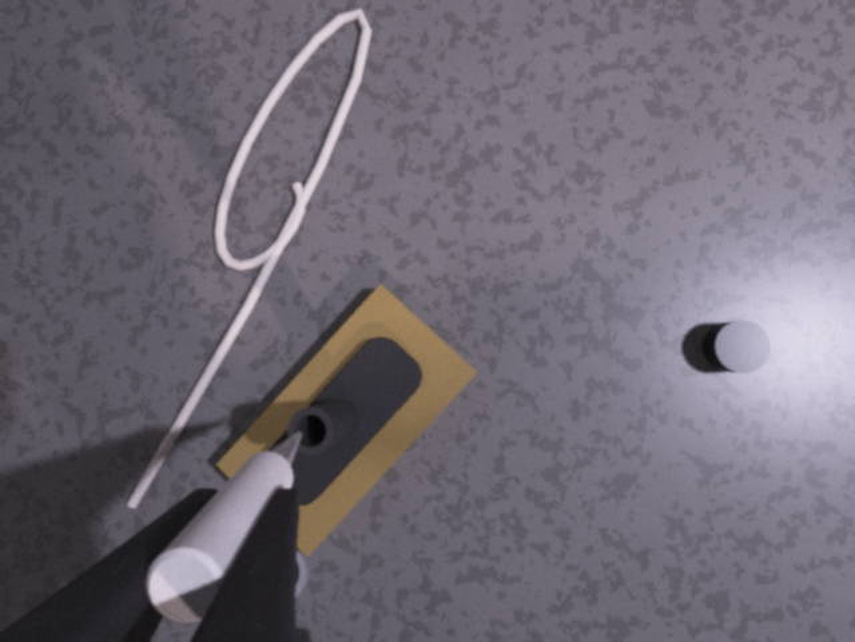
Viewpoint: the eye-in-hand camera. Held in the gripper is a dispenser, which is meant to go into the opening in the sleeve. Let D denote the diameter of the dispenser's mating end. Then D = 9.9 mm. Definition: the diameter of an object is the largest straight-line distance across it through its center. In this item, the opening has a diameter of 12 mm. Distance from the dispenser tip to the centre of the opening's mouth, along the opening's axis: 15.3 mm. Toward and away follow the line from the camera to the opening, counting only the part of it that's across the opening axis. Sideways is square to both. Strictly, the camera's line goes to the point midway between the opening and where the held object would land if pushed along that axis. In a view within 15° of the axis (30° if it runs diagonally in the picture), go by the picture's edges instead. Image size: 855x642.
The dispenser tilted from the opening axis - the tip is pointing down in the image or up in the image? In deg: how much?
up, 11°
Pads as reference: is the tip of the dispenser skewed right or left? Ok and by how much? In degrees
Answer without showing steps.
0°
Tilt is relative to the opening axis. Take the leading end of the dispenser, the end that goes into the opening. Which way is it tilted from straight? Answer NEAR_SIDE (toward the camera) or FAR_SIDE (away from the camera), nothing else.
FAR_SIDE
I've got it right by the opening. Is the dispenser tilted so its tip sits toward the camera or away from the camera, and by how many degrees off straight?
Tip away from the camera, 2°
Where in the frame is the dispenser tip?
(299, 434)
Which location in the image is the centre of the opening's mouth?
(310, 430)
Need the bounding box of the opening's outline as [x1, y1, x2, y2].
[294, 414, 326, 447]
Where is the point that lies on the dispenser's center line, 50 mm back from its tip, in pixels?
(256, 491)
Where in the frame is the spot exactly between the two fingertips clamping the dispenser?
(248, 499)
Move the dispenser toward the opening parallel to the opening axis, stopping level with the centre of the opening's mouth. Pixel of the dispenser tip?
(312, 428)
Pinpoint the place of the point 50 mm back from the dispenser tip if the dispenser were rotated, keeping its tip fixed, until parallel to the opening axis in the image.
(235, 459)
